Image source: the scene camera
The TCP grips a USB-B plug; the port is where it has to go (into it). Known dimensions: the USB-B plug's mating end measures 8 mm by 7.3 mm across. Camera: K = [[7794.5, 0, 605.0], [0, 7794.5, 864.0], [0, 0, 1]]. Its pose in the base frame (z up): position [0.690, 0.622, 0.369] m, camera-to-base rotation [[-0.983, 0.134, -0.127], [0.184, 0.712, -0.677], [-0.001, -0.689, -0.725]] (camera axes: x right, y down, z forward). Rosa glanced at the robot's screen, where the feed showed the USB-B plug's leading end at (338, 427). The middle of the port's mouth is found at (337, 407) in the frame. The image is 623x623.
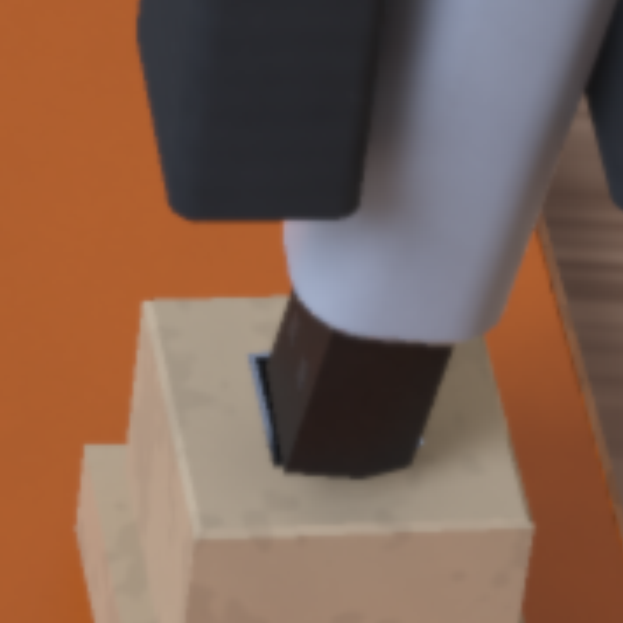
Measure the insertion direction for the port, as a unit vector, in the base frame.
[0.13, 0.00, -0.99]
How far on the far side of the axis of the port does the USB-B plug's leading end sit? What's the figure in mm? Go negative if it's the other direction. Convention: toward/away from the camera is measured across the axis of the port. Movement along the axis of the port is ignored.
-3.6
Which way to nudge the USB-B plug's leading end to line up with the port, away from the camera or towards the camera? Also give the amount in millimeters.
3.6 mm away
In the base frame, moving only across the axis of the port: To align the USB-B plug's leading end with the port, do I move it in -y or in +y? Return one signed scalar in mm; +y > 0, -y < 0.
-3.6
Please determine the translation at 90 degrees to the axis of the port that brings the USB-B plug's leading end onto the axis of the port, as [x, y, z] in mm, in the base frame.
[-0.7, -3.6, -0.1]
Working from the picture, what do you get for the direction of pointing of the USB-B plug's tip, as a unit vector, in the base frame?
[0.25, -0.08, -0.96]
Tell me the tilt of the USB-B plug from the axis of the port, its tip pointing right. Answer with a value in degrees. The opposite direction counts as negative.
-8
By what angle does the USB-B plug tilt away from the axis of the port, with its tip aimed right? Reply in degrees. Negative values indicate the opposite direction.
-8
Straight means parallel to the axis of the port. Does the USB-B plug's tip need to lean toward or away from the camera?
It needs to lean toward the camera.
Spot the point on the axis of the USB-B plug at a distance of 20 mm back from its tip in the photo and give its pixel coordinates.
(428, 168)
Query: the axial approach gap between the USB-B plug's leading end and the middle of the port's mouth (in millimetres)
1.8
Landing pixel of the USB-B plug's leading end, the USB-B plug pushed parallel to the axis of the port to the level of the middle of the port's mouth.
(335, 452)
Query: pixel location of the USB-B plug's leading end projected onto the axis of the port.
(340, 383)
